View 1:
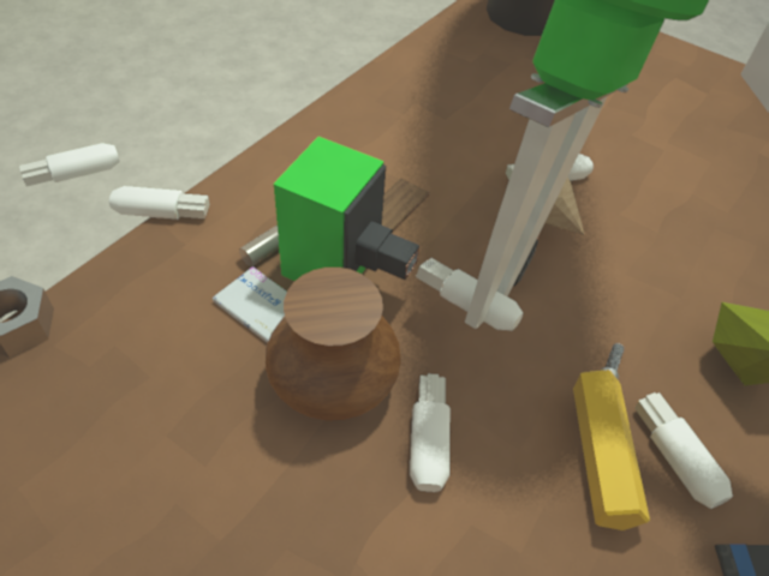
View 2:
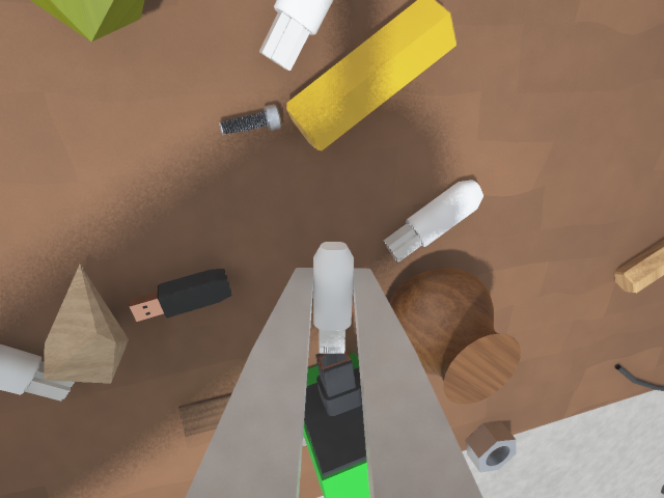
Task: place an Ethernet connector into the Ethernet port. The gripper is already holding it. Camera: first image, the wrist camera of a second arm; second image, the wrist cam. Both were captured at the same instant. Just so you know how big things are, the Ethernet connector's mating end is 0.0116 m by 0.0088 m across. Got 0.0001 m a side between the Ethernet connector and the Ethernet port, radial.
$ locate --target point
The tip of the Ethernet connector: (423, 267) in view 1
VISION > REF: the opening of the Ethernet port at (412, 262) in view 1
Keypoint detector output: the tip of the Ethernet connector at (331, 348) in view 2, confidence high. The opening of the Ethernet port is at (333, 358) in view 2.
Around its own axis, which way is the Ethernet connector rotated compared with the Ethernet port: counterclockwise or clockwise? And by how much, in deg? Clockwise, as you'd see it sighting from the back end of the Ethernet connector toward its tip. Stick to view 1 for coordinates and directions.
18° clockwise

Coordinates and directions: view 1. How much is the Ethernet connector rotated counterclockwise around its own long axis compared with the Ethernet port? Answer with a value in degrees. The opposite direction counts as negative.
-18

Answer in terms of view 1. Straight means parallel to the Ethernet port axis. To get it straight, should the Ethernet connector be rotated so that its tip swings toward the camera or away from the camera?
Toward the camera

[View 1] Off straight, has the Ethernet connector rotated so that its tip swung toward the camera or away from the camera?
Away from the camera

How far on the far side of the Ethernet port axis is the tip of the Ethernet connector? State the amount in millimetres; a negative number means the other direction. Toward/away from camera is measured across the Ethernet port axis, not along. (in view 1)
0

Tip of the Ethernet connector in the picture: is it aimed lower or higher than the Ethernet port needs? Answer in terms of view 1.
higher

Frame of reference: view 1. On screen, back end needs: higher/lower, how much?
Higher, 7°
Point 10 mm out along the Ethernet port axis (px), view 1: (430, 270)
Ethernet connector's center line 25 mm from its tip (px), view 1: (466, 292)
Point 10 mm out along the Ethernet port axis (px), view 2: (330, 342)
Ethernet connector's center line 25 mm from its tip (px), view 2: (332, 303)
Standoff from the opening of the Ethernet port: 6 mm
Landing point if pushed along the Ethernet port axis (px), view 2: (333, 358)
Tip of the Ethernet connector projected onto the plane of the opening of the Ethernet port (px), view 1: (412, 262)

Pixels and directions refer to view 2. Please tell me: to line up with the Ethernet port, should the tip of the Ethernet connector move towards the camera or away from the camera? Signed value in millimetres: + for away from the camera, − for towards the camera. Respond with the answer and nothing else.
0
